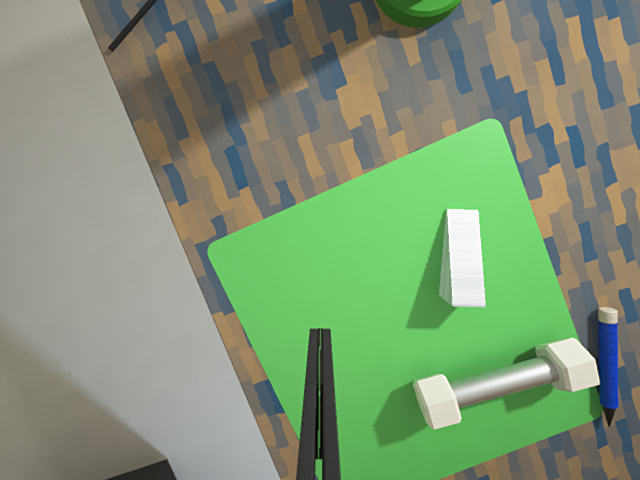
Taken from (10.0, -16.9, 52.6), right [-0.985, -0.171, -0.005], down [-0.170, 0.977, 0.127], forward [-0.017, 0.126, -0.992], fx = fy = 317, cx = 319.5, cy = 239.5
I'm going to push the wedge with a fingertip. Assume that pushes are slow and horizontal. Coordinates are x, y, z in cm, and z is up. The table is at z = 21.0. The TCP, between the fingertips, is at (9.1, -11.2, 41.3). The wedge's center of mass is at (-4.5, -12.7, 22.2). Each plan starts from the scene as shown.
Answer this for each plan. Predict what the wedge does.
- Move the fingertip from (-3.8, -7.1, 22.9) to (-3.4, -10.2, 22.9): It slides, and turns clockwise by about 10° (seen from above).
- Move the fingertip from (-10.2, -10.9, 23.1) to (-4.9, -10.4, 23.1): It slides, and turns clockwise by about 20° (seen from above).
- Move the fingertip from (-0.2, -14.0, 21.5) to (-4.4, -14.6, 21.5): It slides, and turns clockwise by about 25° (seen from above).
